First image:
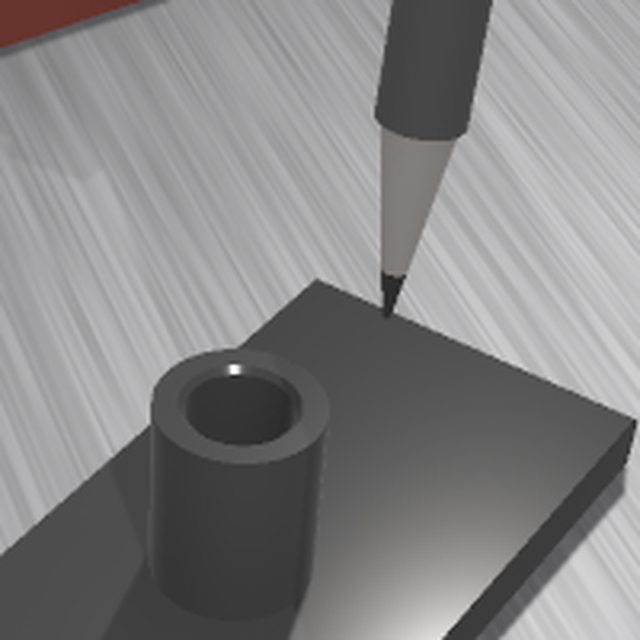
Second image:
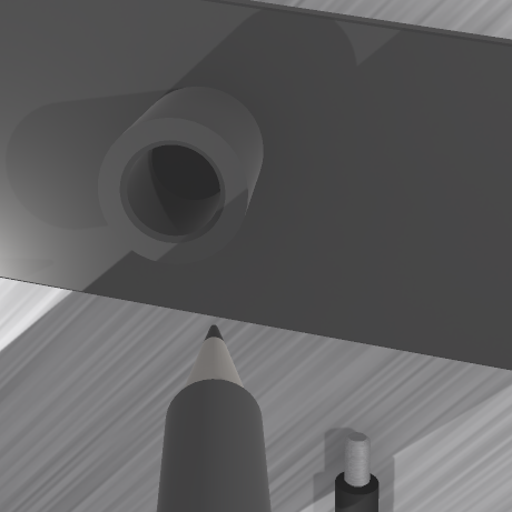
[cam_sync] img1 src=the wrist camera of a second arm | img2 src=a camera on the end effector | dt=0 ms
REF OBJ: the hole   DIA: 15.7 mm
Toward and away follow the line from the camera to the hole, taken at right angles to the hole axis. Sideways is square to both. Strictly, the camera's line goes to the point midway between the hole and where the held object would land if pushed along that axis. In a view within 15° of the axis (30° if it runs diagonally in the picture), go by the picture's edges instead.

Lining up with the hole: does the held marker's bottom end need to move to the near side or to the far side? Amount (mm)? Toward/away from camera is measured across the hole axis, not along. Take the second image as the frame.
near side, 11.8 mm
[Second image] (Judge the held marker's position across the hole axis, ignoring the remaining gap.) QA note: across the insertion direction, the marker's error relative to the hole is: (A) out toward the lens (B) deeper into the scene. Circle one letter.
B
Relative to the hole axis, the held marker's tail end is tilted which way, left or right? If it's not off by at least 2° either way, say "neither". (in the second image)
right
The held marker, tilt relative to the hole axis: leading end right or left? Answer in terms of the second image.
left
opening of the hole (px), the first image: [240, 404]
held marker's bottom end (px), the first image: [386, 315]
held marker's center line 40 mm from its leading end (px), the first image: [438, 22]
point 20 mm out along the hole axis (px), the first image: [247, 285]
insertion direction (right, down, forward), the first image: [-0.05, 0.64, 0.76]
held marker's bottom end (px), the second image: [213, 328]
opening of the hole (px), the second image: [172, 192]
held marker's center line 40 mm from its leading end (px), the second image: [213, 480]
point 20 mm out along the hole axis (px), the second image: [147, 230]
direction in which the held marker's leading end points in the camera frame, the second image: [0.00, -0.26, 0.97]
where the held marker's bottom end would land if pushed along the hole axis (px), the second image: [226, 289]
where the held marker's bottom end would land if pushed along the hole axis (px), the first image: [375, 406]
